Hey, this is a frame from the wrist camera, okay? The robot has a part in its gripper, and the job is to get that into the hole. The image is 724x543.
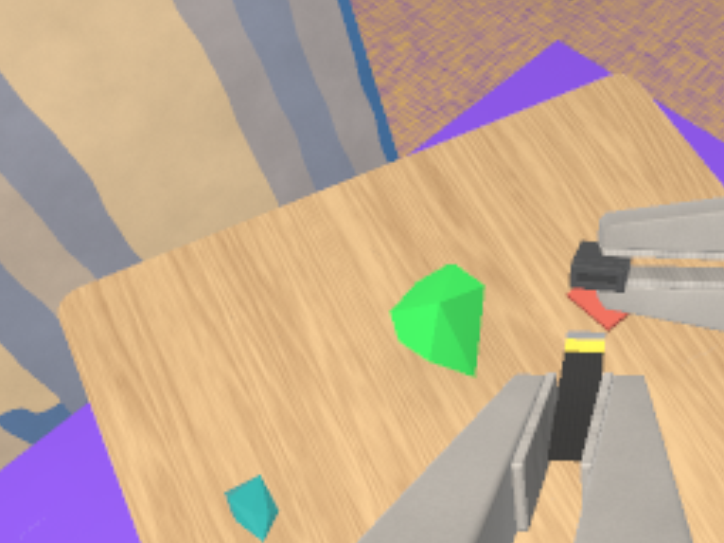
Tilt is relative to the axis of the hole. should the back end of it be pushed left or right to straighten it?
left
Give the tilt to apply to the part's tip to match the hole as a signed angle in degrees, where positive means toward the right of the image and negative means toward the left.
+5°
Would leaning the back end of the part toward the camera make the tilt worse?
No
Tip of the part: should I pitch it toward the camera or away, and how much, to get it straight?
Away, 4°
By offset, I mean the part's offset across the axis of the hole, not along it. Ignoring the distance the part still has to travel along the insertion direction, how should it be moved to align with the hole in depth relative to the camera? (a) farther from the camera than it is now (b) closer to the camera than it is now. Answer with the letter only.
b
